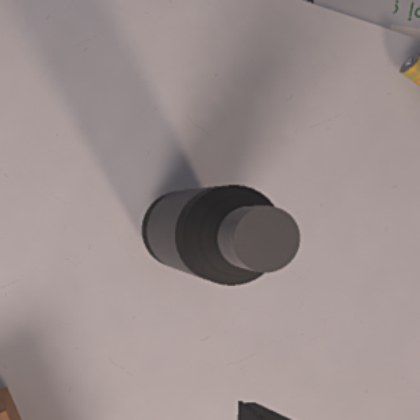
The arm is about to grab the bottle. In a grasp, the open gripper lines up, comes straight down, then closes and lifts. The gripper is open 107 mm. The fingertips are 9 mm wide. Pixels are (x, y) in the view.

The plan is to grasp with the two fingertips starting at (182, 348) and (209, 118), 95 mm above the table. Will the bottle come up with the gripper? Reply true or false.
false
